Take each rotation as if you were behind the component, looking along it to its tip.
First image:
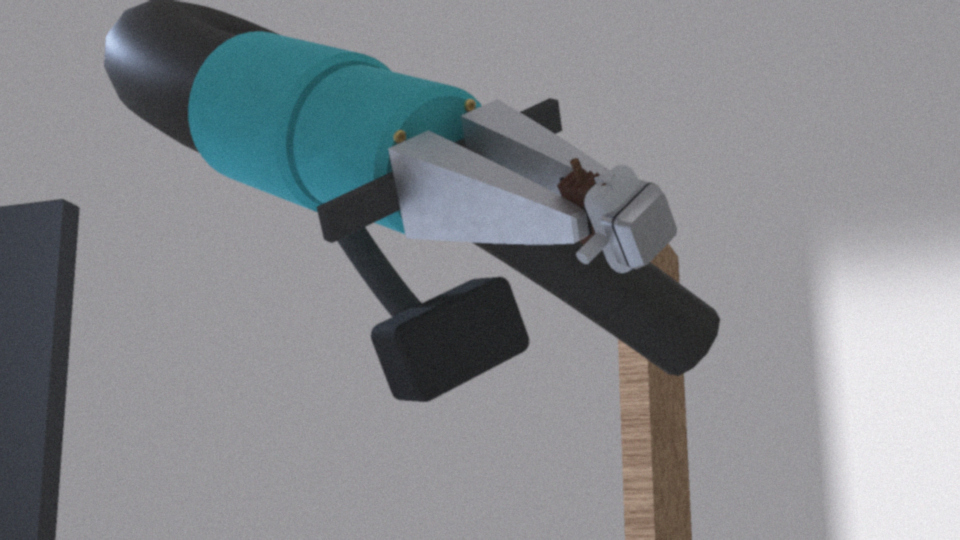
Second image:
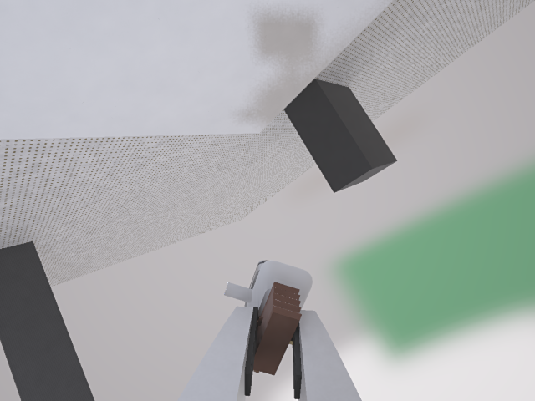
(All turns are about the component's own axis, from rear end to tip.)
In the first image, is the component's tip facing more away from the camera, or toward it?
toward

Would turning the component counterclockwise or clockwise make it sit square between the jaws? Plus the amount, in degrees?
17° counterclockwise
